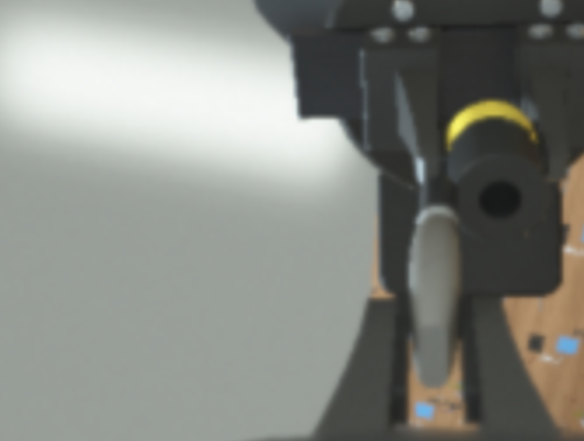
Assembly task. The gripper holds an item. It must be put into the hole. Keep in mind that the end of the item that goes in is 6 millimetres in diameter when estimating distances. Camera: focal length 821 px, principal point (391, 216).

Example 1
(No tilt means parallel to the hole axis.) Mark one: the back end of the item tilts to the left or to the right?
left
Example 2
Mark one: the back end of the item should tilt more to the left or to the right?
right
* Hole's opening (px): (500, 200)
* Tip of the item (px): (439, 191)
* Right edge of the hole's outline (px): (521, 197)
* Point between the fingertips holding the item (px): (434, 311)
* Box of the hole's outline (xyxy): [479, 181, 521, 218]
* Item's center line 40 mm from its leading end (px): (432, 349)
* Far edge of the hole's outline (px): (501, 218)
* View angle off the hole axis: 27 degrees
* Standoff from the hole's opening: 0.3 mm
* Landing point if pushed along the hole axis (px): (439, 191)
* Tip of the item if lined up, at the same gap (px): (500, 200)
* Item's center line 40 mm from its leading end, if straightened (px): (444, 344)
